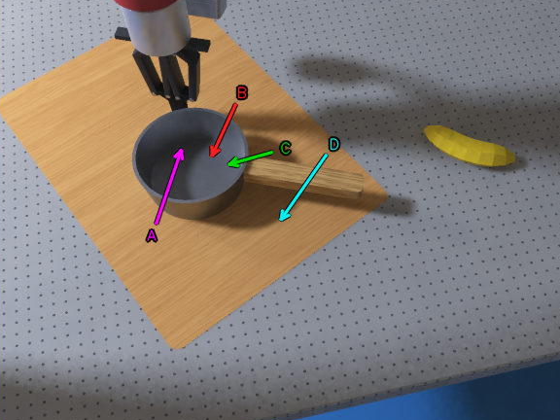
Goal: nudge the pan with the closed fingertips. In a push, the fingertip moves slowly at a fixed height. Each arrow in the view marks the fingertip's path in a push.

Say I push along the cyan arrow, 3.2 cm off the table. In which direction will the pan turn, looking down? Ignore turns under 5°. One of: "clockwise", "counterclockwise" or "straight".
clockwise
